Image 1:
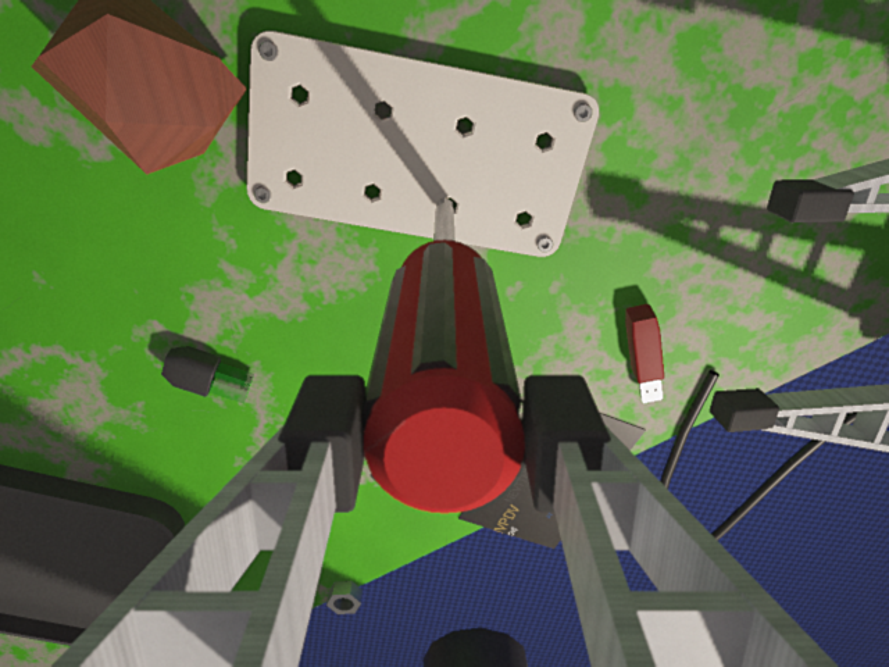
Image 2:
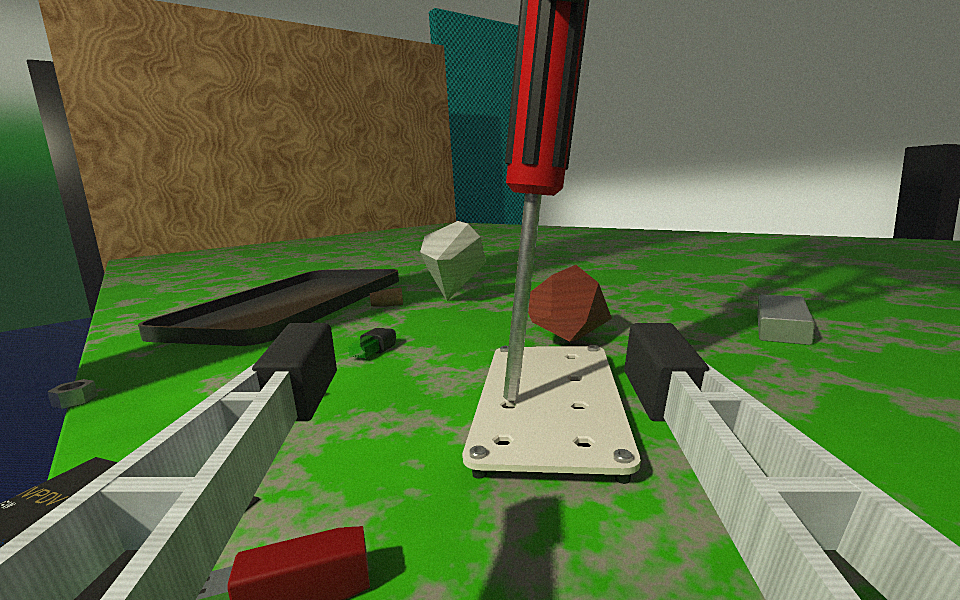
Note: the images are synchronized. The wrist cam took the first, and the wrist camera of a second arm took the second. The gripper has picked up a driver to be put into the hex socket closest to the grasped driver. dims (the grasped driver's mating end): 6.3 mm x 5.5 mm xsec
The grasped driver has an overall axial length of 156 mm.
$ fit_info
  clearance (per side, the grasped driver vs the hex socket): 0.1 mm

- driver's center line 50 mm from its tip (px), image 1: (444, 243)
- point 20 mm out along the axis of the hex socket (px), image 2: (506, 358)
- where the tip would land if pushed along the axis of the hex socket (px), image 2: (510, 402)
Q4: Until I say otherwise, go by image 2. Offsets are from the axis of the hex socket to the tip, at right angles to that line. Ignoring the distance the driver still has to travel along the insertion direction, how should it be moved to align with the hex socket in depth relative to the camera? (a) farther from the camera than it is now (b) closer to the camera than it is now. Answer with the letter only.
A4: b
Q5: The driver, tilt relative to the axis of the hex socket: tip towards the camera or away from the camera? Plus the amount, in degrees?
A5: towards, 1°
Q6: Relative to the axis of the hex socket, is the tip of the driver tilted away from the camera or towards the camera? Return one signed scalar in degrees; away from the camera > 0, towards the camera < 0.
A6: -1
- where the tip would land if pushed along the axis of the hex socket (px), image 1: (444, 204)
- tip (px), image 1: (444, 206)
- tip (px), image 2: (510, 398)
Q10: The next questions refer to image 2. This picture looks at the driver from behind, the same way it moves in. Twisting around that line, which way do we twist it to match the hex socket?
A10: Clockwise.
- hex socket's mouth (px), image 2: (509, 404)
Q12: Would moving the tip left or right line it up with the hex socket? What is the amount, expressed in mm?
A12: left, 0.7 mm
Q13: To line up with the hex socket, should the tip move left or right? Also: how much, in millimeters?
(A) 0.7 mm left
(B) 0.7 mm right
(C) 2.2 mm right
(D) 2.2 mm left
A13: A
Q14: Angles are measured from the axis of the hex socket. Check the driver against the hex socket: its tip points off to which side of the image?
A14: Left
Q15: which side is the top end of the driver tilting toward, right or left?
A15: right
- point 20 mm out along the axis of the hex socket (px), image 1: (449, 228)
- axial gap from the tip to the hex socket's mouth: 1.9 mm
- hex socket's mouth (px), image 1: (448, 206)
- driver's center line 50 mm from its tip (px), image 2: (523, 280)
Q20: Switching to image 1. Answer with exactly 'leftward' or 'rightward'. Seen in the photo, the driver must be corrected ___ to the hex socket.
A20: rightward
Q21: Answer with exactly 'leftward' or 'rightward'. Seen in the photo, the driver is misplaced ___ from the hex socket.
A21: leftward
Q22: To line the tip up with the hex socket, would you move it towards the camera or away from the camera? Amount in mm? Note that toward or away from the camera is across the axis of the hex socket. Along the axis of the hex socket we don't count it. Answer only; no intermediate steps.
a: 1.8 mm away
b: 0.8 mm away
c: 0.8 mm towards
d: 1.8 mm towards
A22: b
